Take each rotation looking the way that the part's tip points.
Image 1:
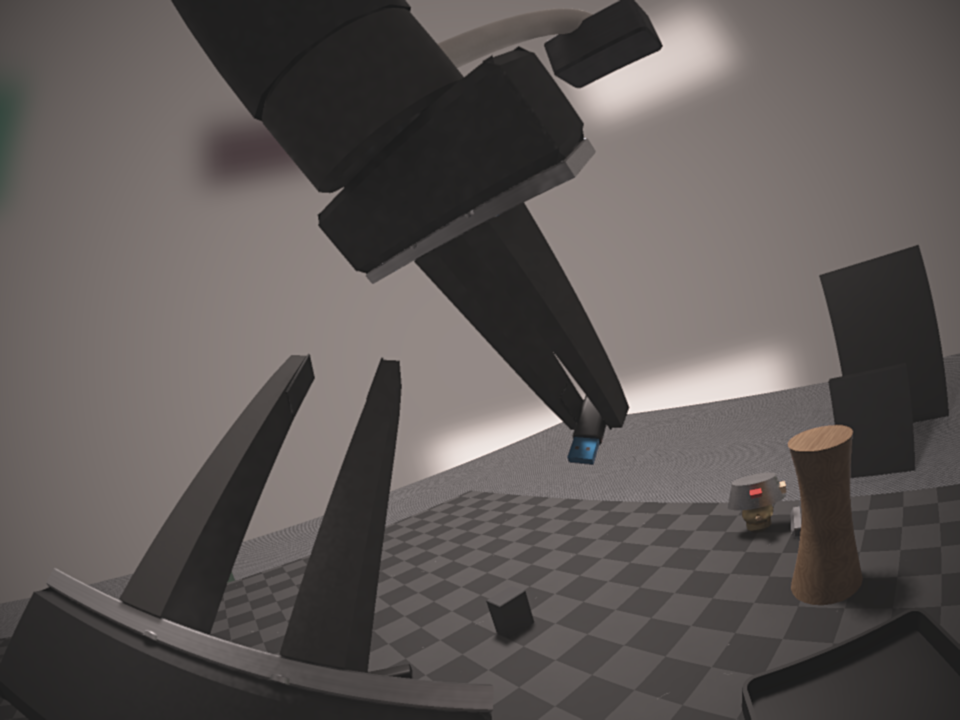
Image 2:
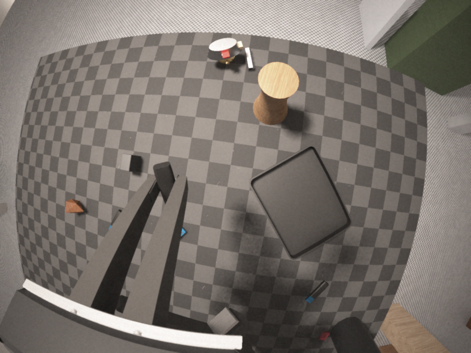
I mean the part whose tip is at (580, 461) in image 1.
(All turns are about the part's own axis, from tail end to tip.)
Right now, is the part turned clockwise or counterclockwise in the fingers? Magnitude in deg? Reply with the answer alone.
18° counterclockwise
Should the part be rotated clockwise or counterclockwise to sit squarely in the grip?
clockwise
